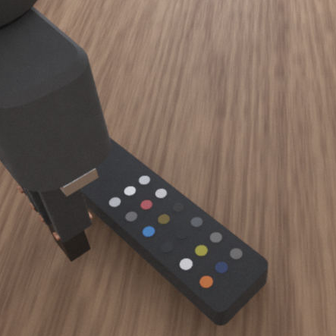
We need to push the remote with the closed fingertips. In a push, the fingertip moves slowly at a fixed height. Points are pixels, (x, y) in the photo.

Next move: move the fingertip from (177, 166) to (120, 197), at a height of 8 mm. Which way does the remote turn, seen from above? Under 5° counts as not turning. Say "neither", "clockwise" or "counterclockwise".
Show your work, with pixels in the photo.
In the photo, it goes mostly left.
The center of mass is at (152, 216).
The push's line passes above the center of mass.
Pushing left, above the center of mass, turns it counterclockwise.
Answer: counterclockwise
